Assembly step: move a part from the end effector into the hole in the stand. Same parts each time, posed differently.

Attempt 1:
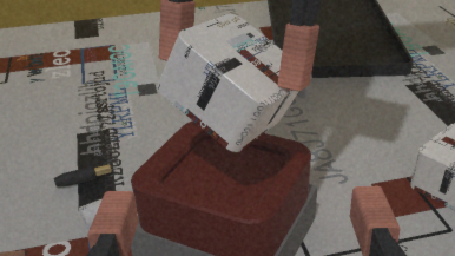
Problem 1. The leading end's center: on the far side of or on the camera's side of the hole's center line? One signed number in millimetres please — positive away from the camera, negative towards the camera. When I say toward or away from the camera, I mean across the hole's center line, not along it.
+0.1
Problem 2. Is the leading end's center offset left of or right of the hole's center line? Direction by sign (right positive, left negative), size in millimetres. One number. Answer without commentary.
-0.2
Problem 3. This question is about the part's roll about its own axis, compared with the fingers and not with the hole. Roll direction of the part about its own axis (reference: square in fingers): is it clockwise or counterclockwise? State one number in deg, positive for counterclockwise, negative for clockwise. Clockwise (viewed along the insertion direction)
-5
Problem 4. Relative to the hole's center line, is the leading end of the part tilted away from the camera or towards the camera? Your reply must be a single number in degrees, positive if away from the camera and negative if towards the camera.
+9
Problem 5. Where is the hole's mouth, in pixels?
(225, 165)

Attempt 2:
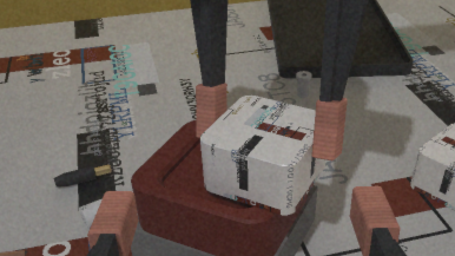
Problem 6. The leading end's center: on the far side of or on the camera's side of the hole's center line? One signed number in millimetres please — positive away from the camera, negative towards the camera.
-9.2
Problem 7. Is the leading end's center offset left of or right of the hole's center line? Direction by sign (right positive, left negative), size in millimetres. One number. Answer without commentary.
+20.2
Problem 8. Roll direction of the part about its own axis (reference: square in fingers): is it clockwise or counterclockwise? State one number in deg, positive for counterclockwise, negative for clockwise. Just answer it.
-2
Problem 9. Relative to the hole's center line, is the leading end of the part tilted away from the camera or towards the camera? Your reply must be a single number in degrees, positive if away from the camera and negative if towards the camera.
0
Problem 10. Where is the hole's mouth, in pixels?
(225, 165)
